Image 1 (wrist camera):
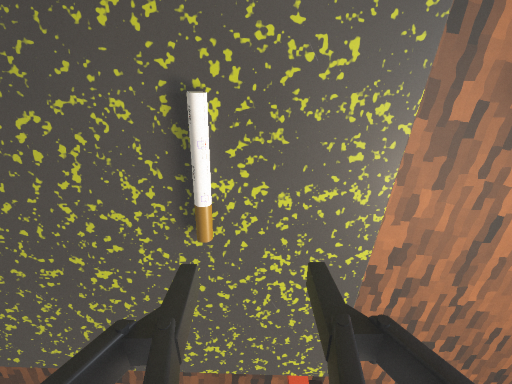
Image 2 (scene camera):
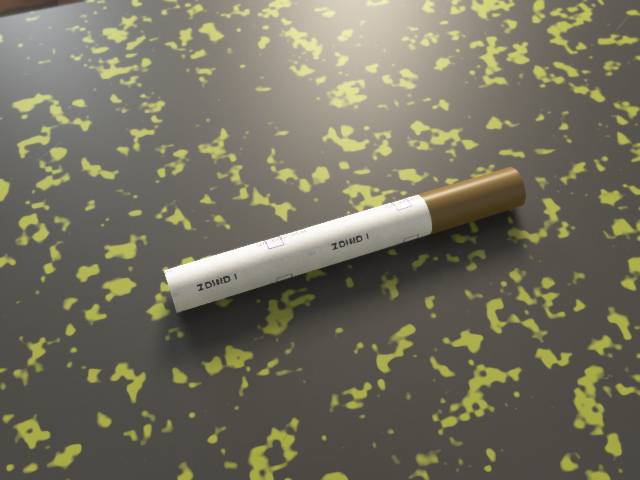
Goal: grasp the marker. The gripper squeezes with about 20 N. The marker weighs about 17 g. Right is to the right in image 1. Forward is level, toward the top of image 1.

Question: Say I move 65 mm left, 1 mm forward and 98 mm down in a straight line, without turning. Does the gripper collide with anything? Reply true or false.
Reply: false
